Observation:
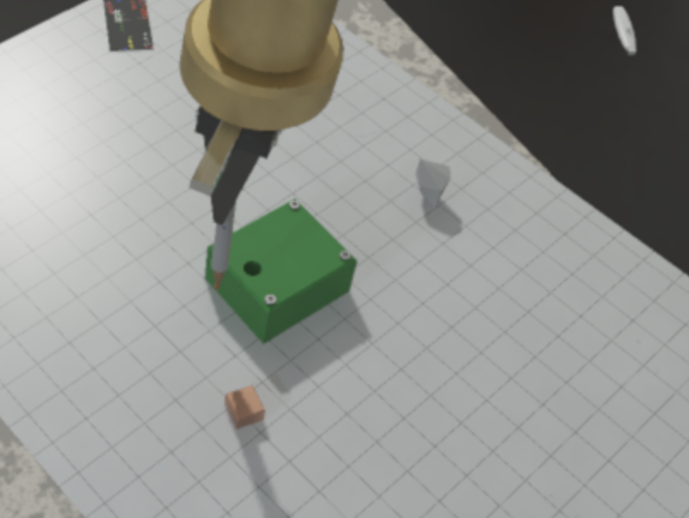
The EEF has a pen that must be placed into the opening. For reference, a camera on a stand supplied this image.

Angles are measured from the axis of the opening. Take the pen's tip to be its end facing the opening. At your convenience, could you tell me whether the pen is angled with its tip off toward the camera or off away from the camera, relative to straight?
Toward
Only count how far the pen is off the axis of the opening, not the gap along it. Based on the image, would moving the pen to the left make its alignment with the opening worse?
Yes
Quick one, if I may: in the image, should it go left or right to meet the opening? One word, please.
right
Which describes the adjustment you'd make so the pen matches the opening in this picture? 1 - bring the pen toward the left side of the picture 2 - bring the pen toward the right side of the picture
2
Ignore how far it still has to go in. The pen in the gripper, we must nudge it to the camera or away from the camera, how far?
Away from the camera, 25.0 mm.
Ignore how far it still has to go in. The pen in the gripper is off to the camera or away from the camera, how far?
To the camera, 25.0 mm.
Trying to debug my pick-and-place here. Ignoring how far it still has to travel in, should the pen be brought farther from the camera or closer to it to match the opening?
Farther
